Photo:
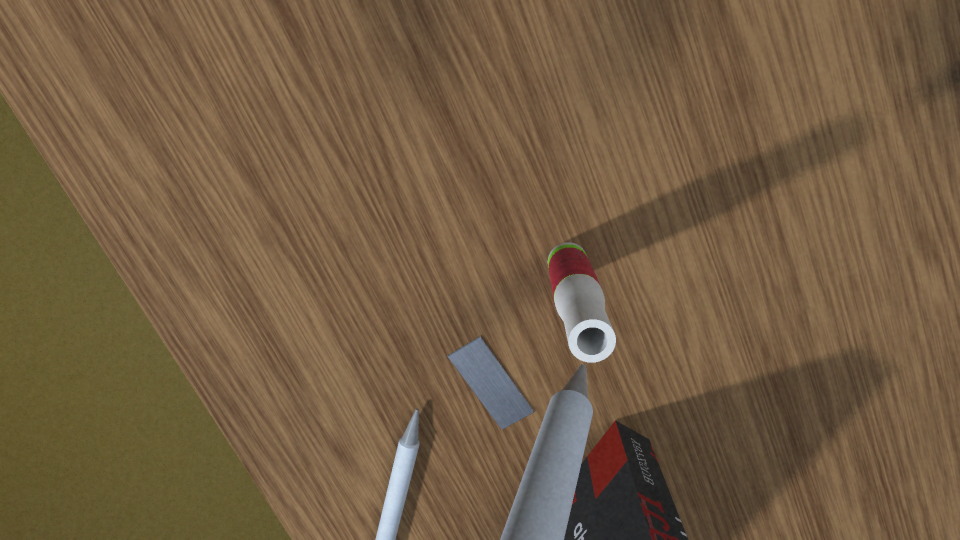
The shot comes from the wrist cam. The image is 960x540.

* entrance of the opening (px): (592, 341)
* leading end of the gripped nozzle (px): (583, 366)
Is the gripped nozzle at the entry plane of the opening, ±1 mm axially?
no
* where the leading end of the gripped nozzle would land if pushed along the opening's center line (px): (576, 341)
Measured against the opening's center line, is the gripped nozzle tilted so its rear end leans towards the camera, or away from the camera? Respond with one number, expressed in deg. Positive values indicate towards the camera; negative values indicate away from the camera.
-0.7
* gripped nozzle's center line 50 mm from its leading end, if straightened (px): (614, 496)
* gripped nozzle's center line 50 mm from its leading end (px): (542, 506)
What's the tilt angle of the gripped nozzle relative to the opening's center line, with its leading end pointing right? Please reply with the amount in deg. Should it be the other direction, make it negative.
15.4
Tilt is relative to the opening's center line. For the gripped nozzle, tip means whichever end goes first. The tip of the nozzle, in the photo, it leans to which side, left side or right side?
right
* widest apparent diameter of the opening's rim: 31 px
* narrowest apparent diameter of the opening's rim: 27 px
